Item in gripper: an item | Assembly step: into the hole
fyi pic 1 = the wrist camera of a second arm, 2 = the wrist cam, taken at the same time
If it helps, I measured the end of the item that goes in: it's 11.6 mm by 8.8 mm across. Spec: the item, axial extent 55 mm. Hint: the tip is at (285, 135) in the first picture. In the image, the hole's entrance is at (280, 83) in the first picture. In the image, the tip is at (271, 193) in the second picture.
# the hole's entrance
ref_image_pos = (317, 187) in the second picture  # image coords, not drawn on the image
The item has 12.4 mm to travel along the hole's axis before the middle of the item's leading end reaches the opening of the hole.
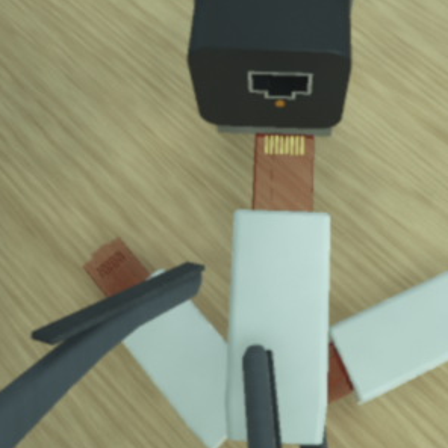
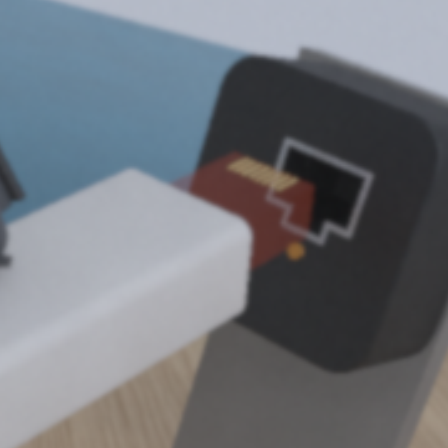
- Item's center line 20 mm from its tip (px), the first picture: (281, 237)
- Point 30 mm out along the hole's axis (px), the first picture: (274, 219)
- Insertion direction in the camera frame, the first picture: [0.04, -0.86, 0.51]
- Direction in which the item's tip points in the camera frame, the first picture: [0.04, -0.98, 0.20]
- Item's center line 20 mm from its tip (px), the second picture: (155, 255)
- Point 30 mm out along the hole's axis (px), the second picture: (170, 190)
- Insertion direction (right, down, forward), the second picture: [0.64, -0.15, 0.75]
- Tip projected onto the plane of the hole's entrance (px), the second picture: (327, 192)
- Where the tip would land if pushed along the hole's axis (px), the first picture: (286, 83)

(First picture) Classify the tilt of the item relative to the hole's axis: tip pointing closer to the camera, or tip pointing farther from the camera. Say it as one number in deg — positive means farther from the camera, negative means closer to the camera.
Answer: -19

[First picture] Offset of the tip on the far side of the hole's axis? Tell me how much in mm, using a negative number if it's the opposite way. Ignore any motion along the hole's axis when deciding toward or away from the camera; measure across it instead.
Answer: 0
